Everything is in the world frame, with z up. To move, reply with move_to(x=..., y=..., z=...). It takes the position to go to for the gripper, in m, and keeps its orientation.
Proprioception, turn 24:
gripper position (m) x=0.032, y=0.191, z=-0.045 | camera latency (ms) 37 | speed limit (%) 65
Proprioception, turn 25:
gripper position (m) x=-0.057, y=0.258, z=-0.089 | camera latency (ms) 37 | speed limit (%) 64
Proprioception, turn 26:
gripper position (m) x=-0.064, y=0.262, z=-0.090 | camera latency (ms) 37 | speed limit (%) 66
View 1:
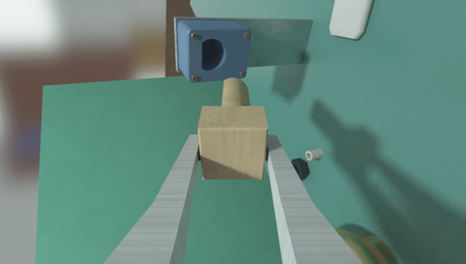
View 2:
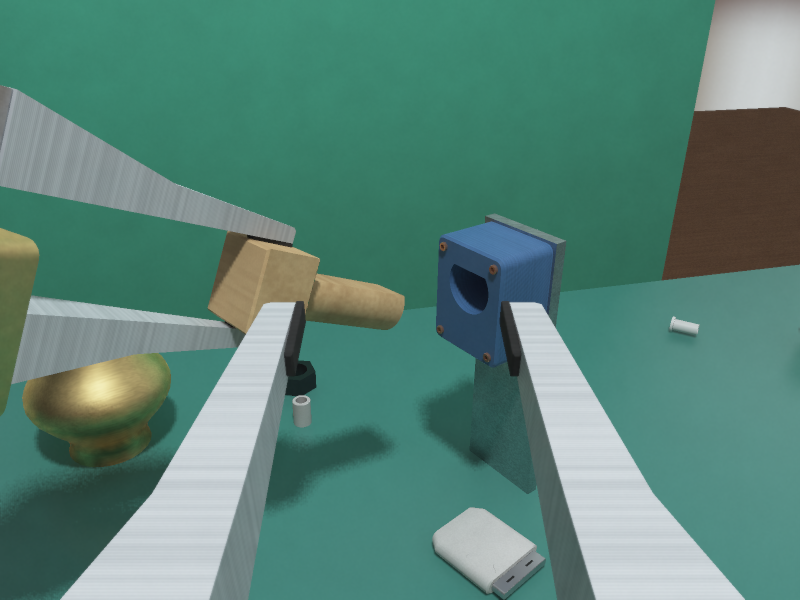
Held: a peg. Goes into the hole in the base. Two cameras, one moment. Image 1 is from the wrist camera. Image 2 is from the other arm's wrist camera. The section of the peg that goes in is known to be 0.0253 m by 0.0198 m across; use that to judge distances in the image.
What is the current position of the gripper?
x=-0.064, y=0.262, z=-0.090
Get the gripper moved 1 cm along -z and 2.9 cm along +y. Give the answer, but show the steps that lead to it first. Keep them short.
Now at x=-0.064, y=0.262, z=-0.090
Move by x=0.000, y=0.029, z=-0.010
x: -0.064 + 0.000 = -0.064
y: 0.262 + 0.029 = 0.291
z: -0.090 - 0.010 = -0.100
Final answer: move_to(x=-0.064, y=0.291, z=-0.100)
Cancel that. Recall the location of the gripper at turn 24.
x=0.032, y=0.191, z=-0.045
